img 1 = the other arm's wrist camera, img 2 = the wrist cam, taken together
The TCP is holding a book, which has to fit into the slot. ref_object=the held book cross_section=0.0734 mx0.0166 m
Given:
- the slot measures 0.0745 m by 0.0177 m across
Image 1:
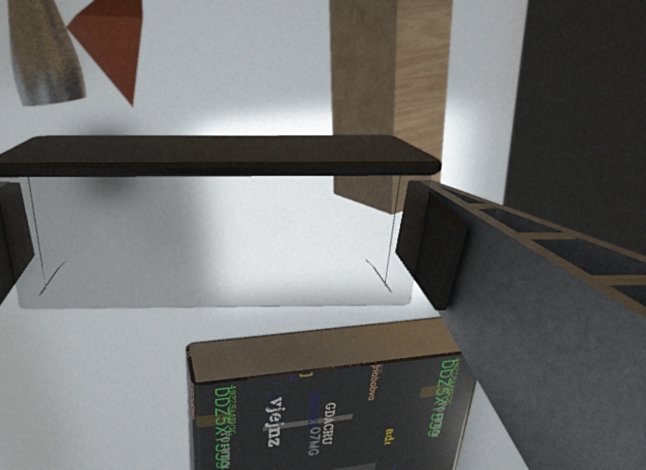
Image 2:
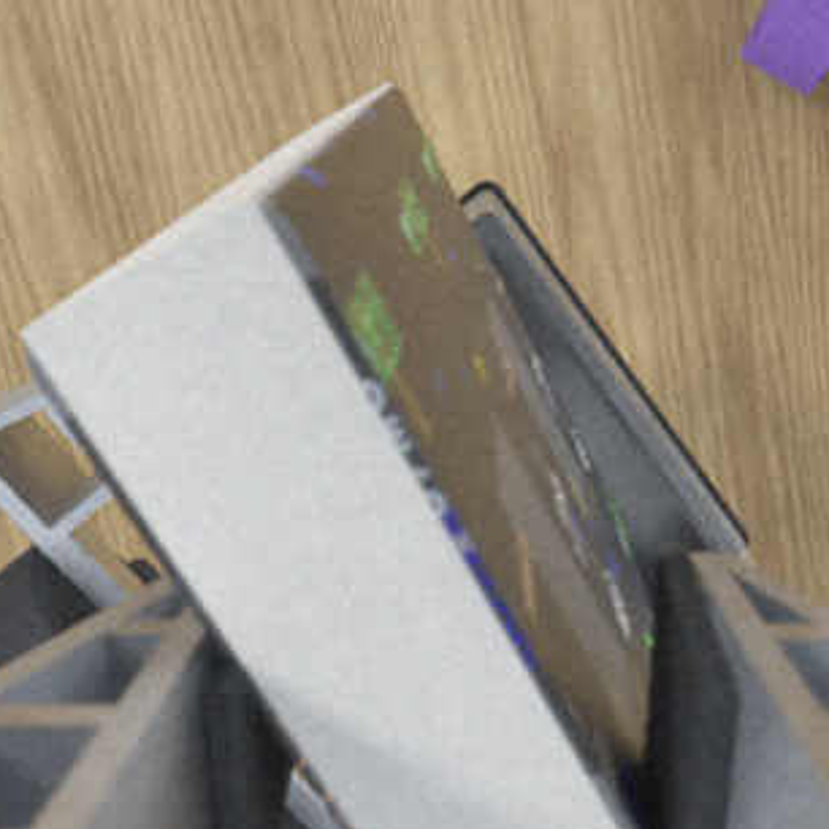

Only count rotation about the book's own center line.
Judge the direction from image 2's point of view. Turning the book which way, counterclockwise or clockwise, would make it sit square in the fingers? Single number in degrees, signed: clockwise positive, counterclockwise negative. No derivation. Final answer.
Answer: 29

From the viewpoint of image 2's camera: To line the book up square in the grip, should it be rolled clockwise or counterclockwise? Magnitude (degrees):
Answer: clockwise, 29°

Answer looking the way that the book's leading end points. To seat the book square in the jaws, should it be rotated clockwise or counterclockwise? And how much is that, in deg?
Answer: clockwise, 29°

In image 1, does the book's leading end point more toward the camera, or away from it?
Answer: toward
